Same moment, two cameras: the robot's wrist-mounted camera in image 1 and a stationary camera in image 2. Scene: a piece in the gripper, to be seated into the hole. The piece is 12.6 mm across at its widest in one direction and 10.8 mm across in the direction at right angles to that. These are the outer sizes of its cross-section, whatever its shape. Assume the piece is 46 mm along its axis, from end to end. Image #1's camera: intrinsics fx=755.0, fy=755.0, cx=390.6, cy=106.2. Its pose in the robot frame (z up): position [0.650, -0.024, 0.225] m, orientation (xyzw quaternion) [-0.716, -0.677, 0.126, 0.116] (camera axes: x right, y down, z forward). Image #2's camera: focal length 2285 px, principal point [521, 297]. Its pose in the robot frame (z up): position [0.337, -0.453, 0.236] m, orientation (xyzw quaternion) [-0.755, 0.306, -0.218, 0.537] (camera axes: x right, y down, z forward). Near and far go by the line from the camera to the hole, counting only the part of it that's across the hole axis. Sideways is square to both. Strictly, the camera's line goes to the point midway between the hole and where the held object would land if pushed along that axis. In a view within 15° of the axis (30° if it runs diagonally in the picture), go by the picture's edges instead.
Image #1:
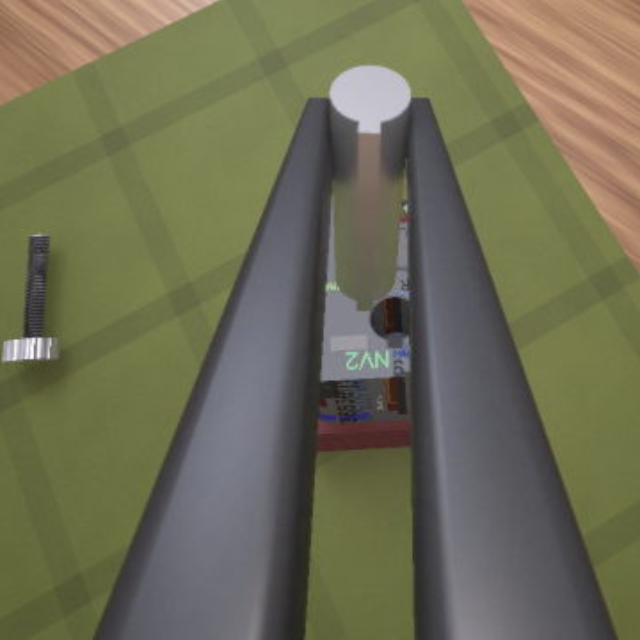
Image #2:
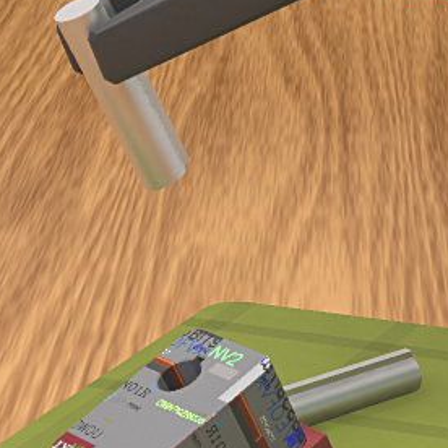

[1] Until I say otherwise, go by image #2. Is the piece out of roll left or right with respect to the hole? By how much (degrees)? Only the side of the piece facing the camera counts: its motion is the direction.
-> left, 2.3°
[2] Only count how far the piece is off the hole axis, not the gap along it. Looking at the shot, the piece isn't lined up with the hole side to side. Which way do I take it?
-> Left
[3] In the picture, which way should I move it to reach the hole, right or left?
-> left
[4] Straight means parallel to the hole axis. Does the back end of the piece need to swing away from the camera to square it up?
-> No
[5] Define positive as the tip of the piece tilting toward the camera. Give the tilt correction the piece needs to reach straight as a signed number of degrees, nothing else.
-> -4.4
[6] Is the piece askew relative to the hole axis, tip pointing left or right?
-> right
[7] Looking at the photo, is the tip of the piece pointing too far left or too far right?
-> It's pointing too far right.
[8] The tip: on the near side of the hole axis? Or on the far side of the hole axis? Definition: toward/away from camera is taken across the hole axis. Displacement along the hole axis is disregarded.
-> far side
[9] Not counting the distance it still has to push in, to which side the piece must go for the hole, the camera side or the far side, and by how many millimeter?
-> To the camera side, 3.9 mm.
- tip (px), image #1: [365, 274]
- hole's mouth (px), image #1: [394, 317]
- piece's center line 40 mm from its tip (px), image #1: [369, 122]
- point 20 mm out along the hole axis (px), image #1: [390, 272]
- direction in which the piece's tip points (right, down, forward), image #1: [-0.04, 0.69, 0.72]
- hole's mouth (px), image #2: [178, 374]
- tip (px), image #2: [164, 177]
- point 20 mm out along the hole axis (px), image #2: [146, 311]
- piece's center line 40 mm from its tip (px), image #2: [88, 30]
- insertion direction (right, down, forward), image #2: [0.29, 0.77, 0.57]
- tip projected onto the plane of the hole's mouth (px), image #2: [240, 335]
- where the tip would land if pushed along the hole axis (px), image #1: [380, 389]
